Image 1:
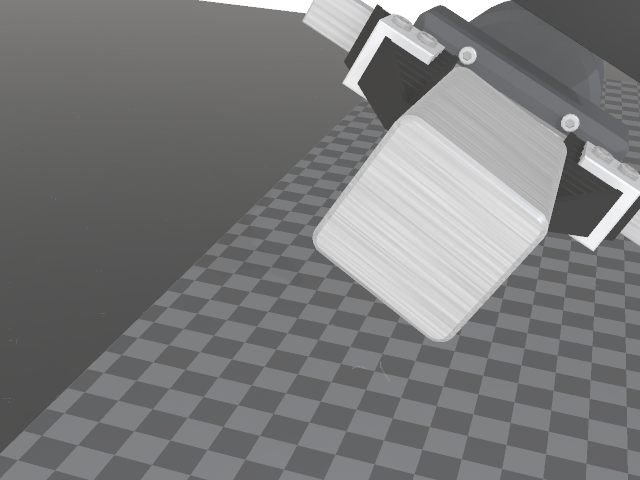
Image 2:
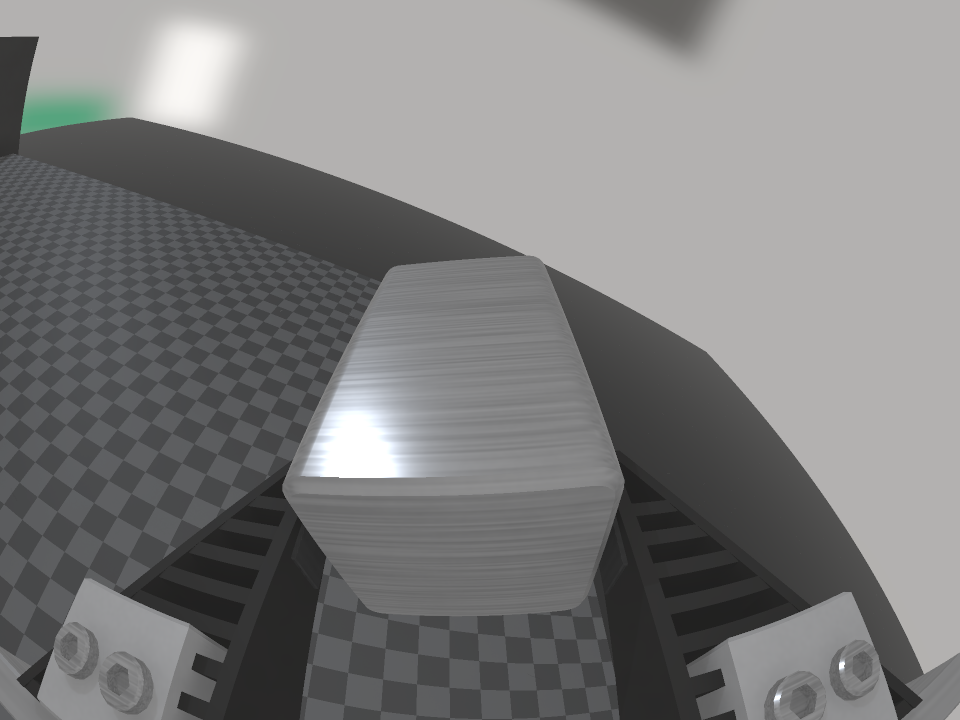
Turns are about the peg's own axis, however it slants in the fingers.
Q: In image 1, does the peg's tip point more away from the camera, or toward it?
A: Toward
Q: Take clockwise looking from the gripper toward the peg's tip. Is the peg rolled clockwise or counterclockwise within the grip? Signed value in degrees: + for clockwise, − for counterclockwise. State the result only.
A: -4
